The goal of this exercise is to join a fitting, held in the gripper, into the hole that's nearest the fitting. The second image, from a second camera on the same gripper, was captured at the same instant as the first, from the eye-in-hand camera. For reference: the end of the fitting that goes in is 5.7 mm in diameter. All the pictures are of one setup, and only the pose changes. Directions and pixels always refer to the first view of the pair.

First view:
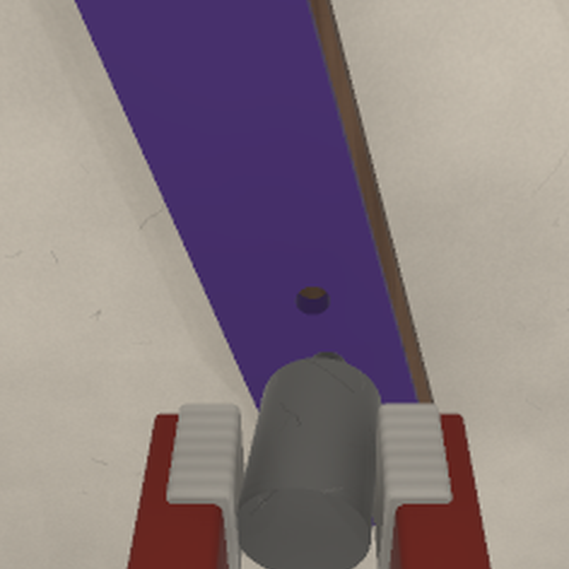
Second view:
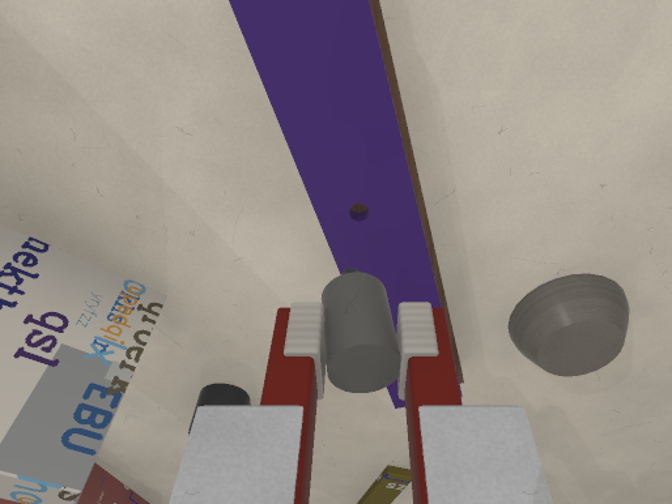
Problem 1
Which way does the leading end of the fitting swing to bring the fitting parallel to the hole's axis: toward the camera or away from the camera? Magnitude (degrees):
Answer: Toward, 1°
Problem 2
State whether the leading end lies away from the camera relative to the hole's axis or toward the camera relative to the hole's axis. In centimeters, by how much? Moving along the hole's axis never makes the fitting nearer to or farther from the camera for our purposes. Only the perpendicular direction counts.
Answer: Toward, 0.5 cm
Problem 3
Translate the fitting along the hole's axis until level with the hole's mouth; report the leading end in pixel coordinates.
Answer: [325, 275]
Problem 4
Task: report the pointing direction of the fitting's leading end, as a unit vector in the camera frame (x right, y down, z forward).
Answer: [0.11, -0.69, 0.71]

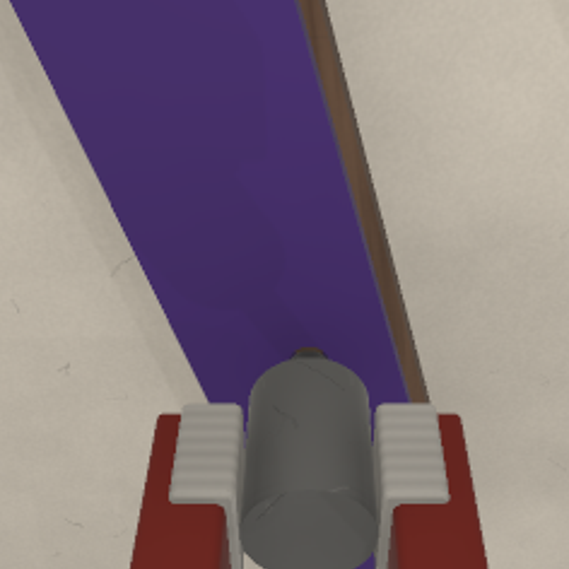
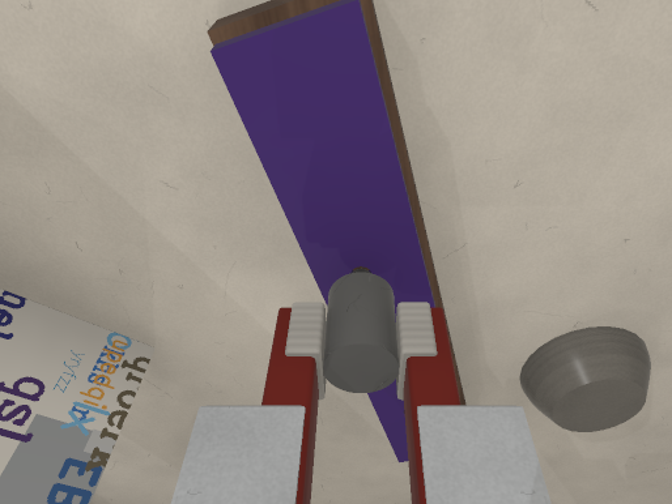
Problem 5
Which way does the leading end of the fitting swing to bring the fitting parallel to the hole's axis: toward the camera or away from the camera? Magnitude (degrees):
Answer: 0°
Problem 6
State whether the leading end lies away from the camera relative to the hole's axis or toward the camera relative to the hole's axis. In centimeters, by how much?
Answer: 0.0 cm
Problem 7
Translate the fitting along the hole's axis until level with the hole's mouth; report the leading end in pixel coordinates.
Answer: [309, 362]
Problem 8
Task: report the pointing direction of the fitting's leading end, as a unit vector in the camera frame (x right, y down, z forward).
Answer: [0.00, -0.70, 0.71]
